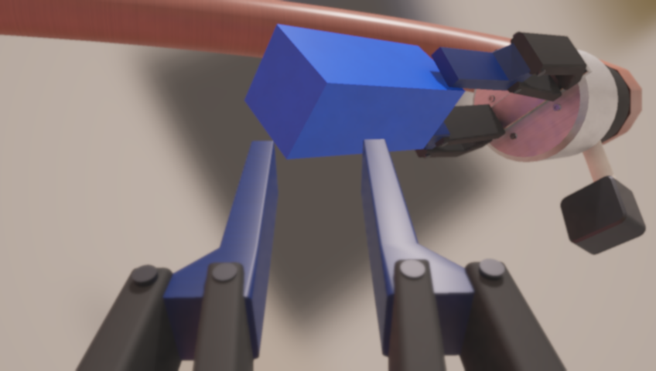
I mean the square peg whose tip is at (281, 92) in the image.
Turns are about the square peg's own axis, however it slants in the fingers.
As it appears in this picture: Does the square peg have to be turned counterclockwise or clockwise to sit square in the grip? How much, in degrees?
16° clockwise
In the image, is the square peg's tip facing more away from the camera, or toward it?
Toward
